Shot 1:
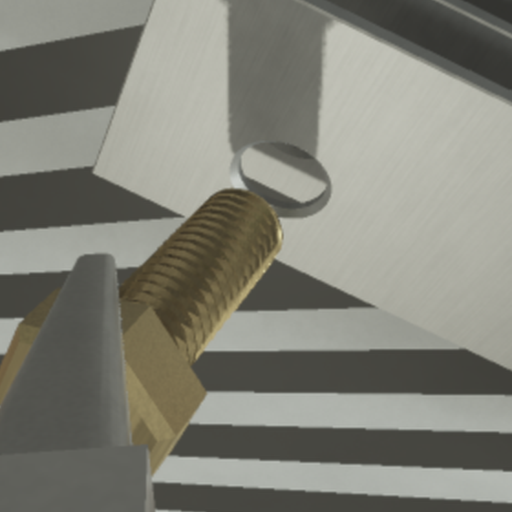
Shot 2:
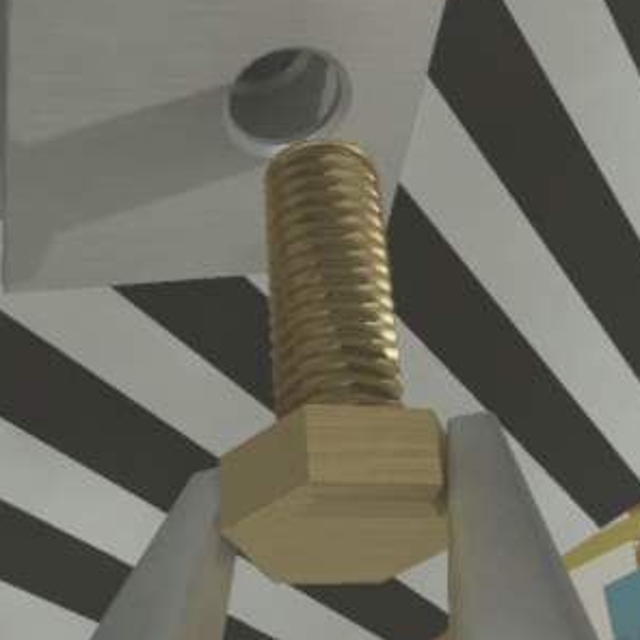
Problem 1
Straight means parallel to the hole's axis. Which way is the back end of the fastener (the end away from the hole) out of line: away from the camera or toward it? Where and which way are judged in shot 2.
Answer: Away from the camera

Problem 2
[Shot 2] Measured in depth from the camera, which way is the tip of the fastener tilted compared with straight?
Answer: Toward the camera

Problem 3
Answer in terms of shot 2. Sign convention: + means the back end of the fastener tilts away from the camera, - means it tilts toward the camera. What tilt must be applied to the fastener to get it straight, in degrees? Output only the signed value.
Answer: -5

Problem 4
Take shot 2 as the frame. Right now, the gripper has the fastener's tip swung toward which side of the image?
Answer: Right

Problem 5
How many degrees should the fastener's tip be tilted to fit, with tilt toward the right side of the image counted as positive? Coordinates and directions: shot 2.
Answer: -17°

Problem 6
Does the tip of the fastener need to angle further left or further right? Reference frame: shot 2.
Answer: Further left

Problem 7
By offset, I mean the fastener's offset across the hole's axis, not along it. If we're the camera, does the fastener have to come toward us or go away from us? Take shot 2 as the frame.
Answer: toward us

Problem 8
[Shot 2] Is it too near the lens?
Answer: No

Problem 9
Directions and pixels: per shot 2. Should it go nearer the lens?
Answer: Yes
